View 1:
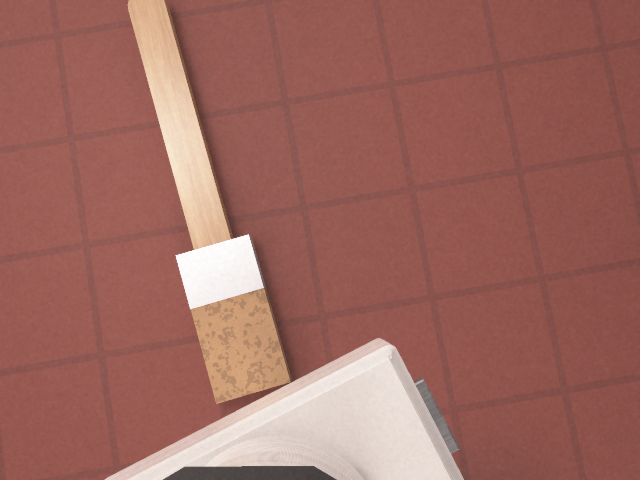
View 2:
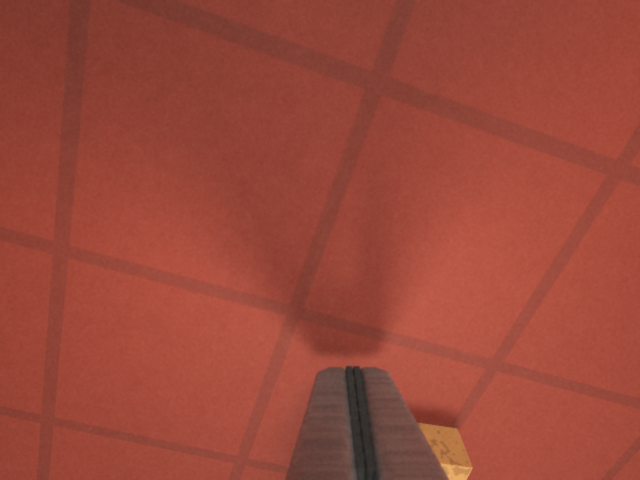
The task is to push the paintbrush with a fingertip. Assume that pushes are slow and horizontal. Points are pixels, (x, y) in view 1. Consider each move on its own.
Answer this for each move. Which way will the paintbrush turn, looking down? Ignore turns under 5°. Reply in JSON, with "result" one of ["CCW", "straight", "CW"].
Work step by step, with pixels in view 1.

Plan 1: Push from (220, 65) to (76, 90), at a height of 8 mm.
Center of mass: (207, 220)
Looking along the push, its line passes 74 mm right of the center of mass.
Pushing on the right turns it counterclockwise.
Answer: {"result": "CCW"}

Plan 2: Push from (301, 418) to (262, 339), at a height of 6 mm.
Center of mass: (207, 220)
Looking along the push, its line passes 2 mm left of the center of mass.
That leaves almost no lever to turn it.
Answer: {"result": "straight"}
